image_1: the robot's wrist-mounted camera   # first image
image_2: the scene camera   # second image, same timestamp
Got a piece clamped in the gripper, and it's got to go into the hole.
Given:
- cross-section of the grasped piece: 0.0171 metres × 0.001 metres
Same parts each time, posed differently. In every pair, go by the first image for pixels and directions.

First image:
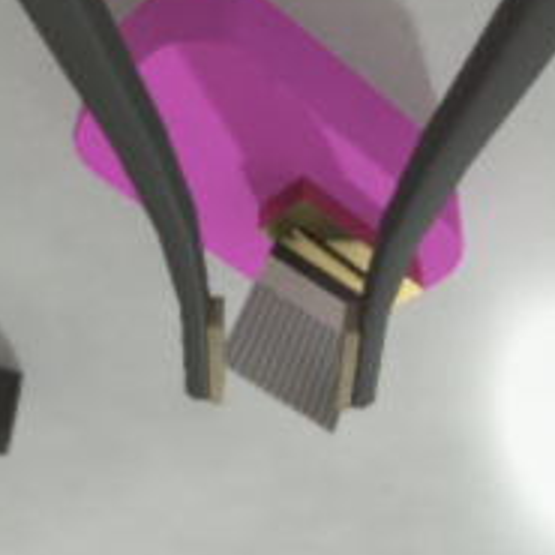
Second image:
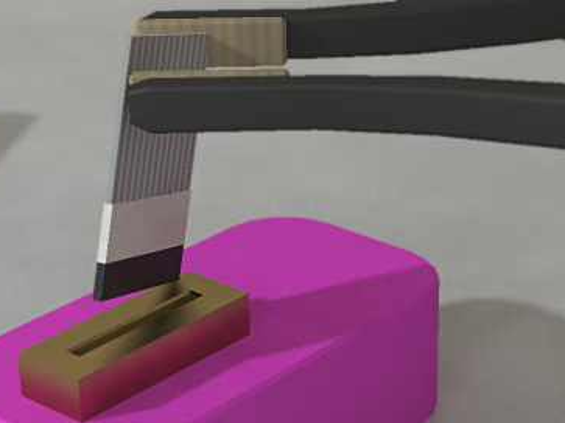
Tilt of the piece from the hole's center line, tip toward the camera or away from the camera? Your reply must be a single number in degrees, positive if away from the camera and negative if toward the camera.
11

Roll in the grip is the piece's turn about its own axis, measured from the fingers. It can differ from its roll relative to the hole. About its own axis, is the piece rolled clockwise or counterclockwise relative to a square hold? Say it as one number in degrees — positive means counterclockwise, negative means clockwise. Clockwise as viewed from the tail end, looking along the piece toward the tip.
-28

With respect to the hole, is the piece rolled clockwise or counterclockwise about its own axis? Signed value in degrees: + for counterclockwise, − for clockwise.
16

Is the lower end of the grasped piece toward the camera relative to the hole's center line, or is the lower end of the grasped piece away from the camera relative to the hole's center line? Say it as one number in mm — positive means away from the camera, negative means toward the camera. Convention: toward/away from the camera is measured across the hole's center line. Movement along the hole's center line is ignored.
-0.3

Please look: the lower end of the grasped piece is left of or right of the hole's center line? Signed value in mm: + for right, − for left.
-2.4

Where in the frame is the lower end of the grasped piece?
x=325, y=273

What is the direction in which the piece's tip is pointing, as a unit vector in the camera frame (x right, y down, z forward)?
[0.28, -0.63, 0.73]

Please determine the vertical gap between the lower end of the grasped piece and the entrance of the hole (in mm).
2.6 mm

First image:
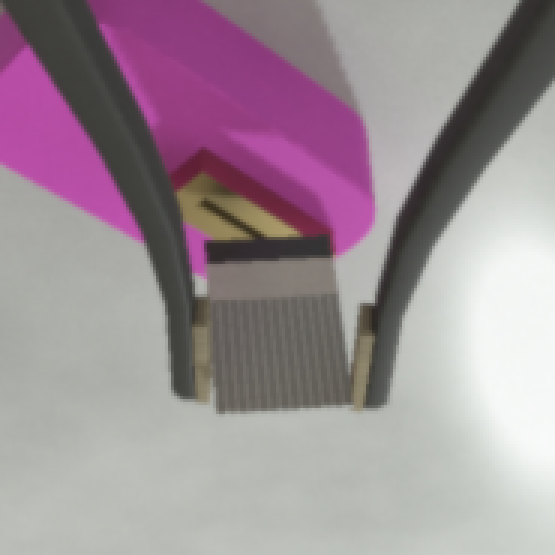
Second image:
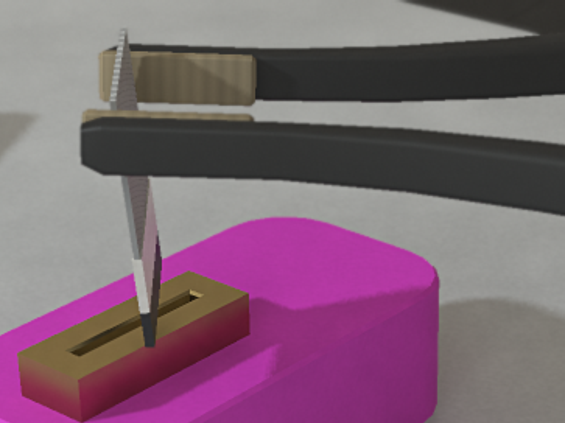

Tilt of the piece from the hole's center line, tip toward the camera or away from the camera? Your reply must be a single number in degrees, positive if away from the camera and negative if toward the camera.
-4

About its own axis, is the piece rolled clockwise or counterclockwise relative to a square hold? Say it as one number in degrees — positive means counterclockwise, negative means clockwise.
0

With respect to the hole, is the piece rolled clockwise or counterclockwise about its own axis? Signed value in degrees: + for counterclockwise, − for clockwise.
42

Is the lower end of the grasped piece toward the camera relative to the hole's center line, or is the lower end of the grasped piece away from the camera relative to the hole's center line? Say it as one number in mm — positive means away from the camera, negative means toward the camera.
-2.1

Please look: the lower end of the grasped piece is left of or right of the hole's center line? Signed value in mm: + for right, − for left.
2.3

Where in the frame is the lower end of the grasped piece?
x=267, y=239

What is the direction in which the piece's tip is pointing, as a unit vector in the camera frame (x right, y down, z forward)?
[-0.07, -0.84, 0.53]

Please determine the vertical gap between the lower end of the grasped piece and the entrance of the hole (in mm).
3.3 mm

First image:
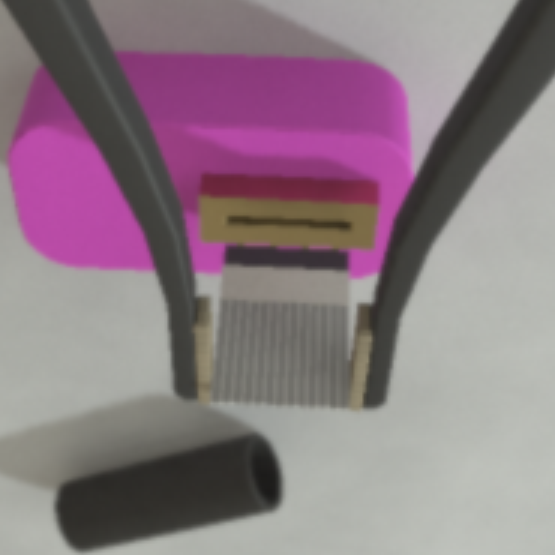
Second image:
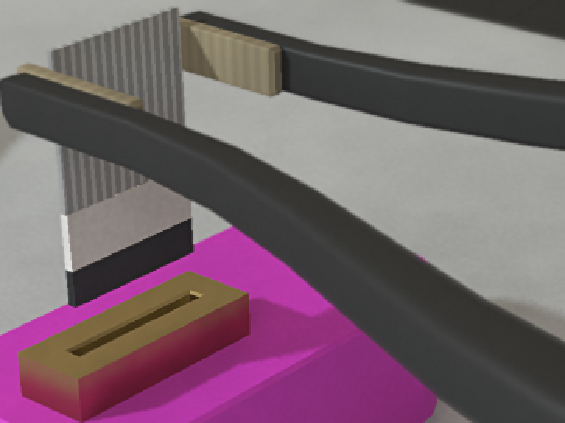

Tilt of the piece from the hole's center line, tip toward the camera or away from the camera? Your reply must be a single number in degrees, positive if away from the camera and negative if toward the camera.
0

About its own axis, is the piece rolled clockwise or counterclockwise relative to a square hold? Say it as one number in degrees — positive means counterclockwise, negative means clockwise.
0

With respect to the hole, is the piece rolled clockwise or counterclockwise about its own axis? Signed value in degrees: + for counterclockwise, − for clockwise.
0

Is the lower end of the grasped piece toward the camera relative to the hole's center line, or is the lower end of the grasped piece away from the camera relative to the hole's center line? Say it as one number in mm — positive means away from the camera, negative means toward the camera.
0.0

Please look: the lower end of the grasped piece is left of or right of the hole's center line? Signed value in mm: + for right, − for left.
0.0

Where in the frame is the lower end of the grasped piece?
x=286, y=249

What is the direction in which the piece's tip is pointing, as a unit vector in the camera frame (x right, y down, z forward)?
[0.06, -0.78, 0.62]

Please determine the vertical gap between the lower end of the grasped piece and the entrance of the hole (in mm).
5.1 mm

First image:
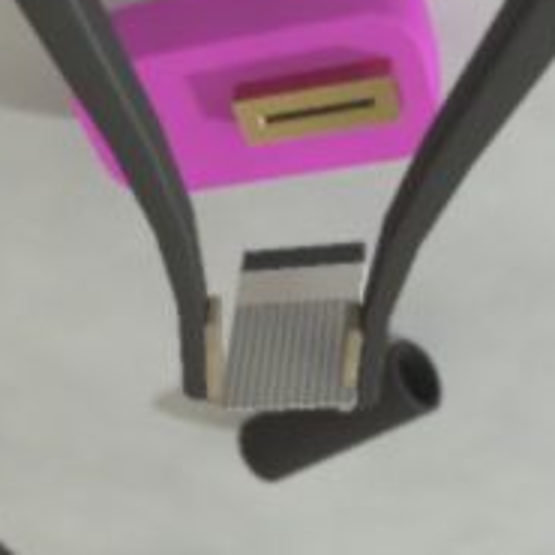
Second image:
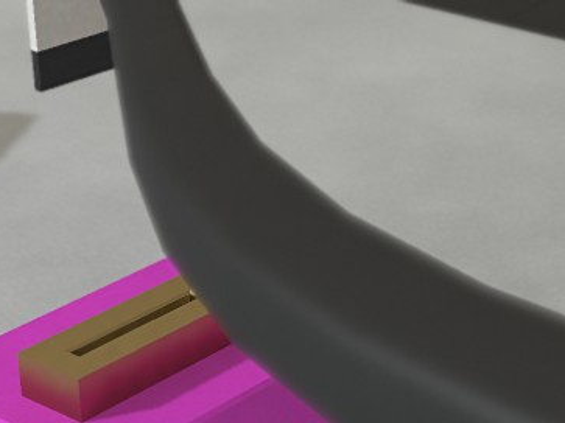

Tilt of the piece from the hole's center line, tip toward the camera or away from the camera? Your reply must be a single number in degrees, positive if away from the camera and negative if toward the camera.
0

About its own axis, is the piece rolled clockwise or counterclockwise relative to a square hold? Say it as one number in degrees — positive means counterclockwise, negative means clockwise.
15

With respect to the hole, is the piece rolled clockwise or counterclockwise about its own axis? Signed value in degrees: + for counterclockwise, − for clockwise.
-4

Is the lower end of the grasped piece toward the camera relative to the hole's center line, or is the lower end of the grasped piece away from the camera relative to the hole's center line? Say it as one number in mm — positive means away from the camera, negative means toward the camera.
1.8

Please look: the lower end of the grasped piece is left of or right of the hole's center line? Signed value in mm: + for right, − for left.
0.4

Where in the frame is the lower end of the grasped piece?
x=304, y=248

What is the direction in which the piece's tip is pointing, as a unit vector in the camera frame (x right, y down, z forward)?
[0.12, -0.79, 0.60]

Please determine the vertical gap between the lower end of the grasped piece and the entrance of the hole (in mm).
27.1 mm
